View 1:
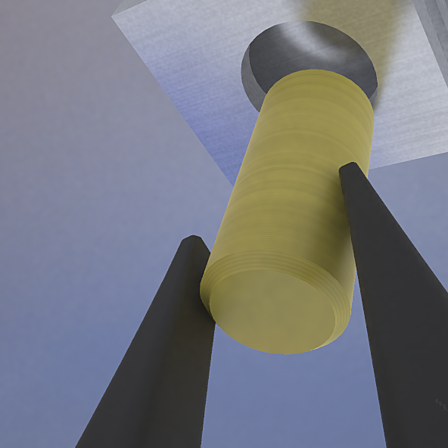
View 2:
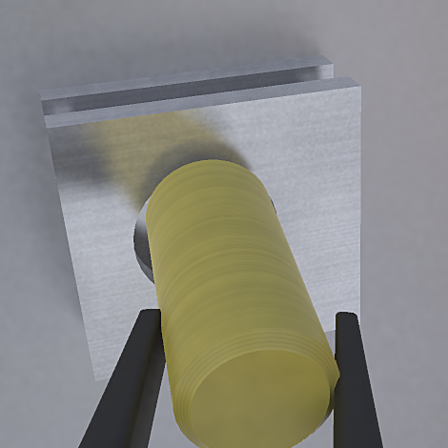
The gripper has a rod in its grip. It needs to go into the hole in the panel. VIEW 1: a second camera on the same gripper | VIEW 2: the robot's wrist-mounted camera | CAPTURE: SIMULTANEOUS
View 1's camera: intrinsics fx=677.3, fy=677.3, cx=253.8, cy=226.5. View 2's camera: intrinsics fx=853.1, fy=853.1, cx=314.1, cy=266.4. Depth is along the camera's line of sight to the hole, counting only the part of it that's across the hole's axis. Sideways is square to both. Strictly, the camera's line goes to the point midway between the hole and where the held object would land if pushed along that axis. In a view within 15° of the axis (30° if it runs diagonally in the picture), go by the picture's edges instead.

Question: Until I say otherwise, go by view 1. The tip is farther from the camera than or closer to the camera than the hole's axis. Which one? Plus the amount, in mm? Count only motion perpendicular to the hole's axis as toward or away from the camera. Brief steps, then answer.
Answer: View 1: tip at x=318, y=114, hole at x=307, y=82
View 2: tip at x=208, y=211, hole at x=207, y=235
Let g be the gap along the axis, d the offset away from view 1's camera, and s the offset to the right in view 1
s ≈ 4.0 mm
In view 1 it looks 5.3 mm out along the axis: 0.61 g + 0.79 d - 0.02 s = 5.3
In view 2 it looks -3.9 mm out along the axis: 0.49 g - 0.45 d - 0.74 s = -3.9
Solving: g = 2.5 mm, d = 4.9 mm
So: farther, 4.9 mm
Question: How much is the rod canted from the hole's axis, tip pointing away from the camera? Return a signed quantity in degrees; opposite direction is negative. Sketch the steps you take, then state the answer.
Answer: If it were straight, the rod would be seen about 40° from end-on
It's seen about 34° from end-on
Its rear end leans 40 - 34 = 6° closer to the camera, so its tip points farther from the camera
So: 6
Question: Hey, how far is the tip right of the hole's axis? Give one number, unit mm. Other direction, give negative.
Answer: 4.0
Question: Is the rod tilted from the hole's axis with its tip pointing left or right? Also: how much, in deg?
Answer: left, 2°
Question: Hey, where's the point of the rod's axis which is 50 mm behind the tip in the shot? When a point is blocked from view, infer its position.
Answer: x=275, y=297
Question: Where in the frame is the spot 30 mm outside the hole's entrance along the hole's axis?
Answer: x=272, y=186
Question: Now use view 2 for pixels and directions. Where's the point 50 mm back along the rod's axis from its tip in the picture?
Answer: x=256, y=389
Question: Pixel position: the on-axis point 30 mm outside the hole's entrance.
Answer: x=248, y=318
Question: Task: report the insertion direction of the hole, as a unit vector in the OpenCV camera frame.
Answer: [-0.32, -0.47, 0.82]
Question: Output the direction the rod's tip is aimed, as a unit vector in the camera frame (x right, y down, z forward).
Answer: [-0.23, -0.54, 0.81]
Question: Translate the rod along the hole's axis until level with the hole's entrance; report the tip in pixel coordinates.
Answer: x=205, y=205
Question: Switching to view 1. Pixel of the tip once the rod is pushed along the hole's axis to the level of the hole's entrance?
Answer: x=320, y=106
